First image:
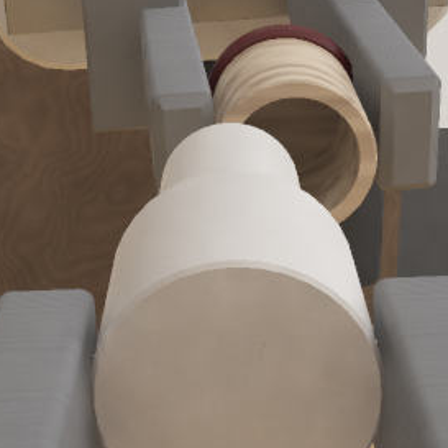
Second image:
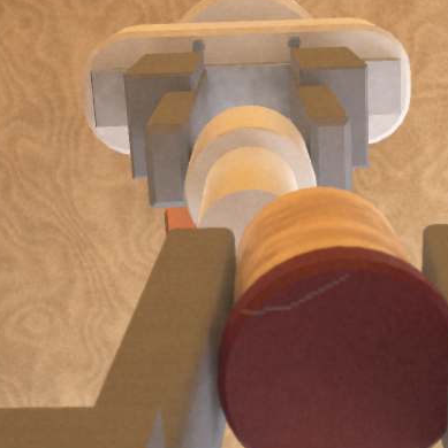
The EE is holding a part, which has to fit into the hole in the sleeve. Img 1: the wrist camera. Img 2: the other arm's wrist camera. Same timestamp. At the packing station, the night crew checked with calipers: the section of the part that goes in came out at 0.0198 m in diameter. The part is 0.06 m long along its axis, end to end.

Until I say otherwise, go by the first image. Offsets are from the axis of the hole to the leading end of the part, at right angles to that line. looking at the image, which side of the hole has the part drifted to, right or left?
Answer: left
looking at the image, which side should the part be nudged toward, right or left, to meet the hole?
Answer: right
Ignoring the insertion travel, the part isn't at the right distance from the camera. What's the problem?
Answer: It's too close to the camera.
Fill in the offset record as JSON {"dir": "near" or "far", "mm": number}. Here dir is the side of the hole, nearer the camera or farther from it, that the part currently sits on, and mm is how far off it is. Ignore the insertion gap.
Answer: {"dir": "near", "mm": 2.3}
